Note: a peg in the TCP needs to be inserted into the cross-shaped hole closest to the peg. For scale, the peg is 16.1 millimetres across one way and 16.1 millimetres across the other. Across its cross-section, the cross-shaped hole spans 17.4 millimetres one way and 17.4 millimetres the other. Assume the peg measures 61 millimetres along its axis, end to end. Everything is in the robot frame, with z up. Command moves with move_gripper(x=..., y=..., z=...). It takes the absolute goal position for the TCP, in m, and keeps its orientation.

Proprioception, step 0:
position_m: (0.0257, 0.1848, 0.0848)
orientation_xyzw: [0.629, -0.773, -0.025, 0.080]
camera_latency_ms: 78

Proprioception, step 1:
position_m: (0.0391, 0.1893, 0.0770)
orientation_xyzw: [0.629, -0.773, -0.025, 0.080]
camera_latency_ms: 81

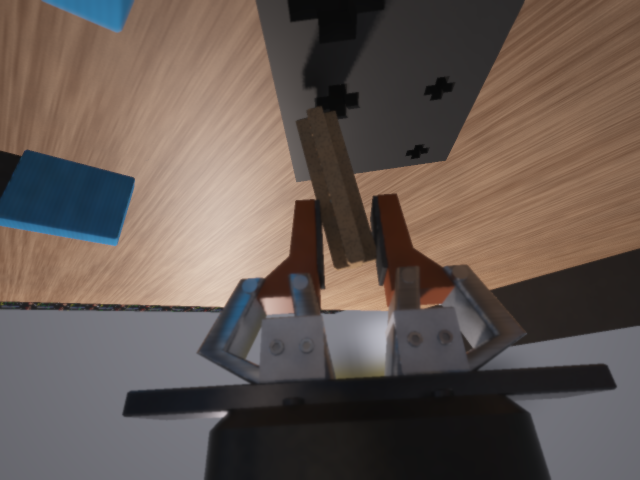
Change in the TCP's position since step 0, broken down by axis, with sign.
(0.0134, 0.0045, -0.0078)

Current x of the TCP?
0.0391

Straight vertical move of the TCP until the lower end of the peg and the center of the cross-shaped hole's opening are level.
move_gripper(x=0.0391, y=0.1893, z=0.0706)
